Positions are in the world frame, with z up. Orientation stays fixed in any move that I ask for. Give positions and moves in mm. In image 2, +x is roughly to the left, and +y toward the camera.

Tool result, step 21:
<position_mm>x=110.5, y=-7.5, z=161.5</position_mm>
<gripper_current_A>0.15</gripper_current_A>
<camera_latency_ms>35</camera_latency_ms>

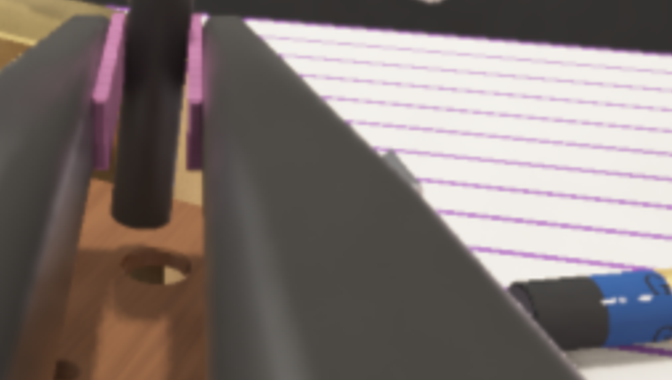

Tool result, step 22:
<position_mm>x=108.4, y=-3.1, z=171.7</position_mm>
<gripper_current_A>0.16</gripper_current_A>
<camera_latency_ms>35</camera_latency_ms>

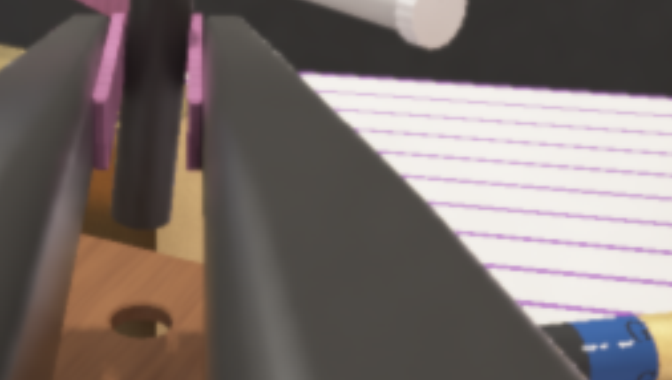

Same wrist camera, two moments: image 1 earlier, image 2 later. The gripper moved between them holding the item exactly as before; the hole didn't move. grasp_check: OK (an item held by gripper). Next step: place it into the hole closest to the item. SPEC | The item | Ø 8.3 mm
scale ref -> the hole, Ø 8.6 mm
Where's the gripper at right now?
x=108.4, y=-3.1, z=171.7
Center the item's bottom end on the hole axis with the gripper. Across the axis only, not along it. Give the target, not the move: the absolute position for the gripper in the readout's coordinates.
x=108.3, y=-3.9, z=171.7
